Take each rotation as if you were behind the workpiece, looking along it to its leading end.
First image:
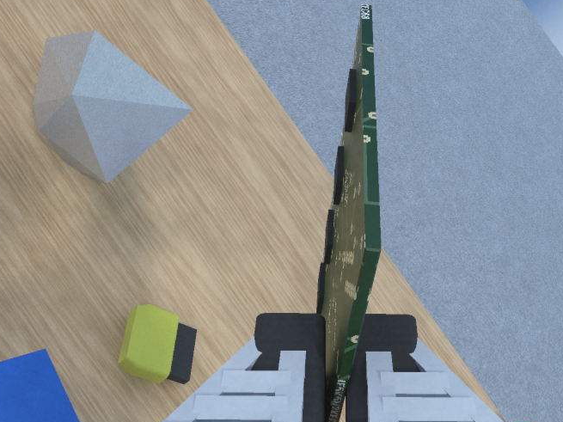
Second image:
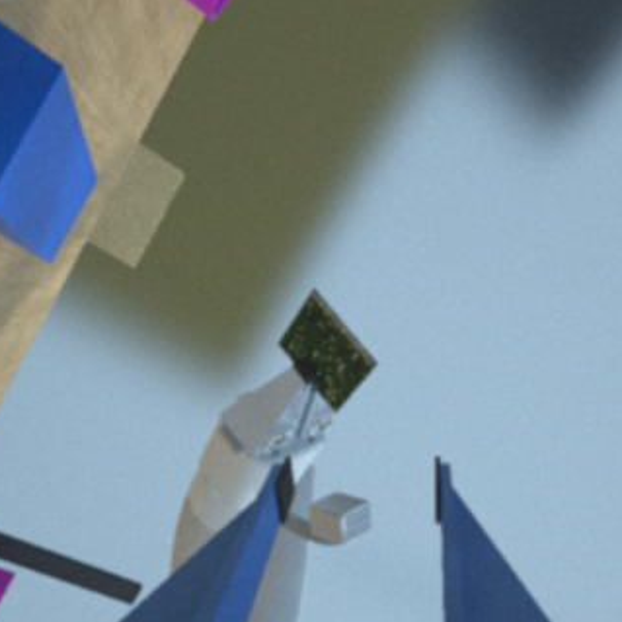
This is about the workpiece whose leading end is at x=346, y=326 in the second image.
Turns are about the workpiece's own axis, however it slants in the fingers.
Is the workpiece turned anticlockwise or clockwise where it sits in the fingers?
Clockwise
